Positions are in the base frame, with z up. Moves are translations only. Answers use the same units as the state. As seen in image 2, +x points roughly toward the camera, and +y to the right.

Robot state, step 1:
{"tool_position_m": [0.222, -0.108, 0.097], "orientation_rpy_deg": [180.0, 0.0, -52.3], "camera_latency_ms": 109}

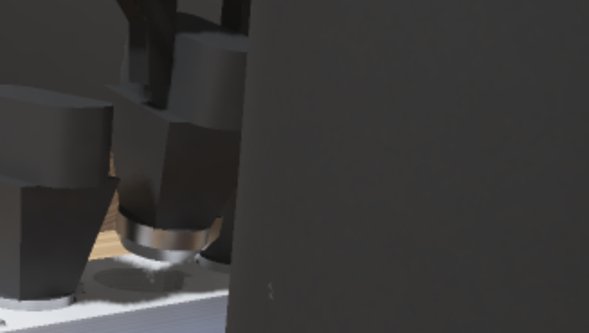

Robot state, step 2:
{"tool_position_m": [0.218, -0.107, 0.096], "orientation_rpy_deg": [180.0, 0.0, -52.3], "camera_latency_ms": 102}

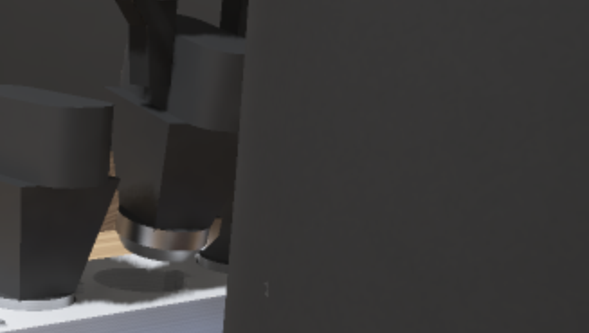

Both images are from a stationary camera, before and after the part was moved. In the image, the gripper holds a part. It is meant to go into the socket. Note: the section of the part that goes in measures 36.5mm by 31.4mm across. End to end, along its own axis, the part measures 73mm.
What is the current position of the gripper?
[0.218, -0.107, 0.096]

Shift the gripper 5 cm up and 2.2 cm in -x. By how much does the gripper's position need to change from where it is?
[-0.022, 0.000, 0.050]

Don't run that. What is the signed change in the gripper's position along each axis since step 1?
[-0.004, 0.001, -0.001]
